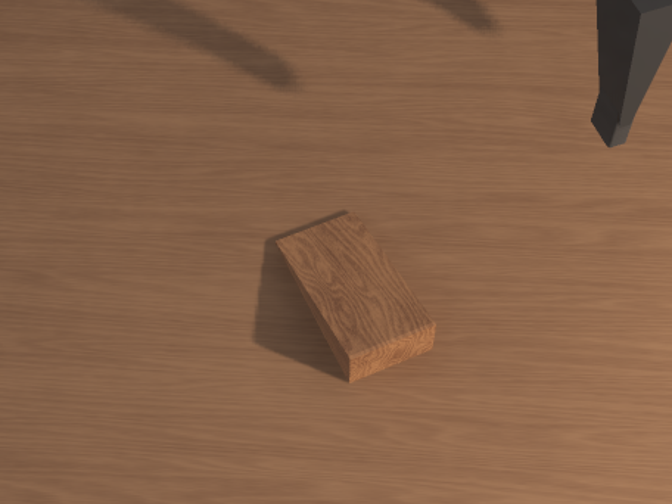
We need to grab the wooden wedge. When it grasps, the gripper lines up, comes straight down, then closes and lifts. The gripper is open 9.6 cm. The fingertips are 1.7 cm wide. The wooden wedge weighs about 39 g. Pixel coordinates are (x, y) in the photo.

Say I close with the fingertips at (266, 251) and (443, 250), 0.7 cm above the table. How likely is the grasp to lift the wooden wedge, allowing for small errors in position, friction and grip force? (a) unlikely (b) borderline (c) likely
a
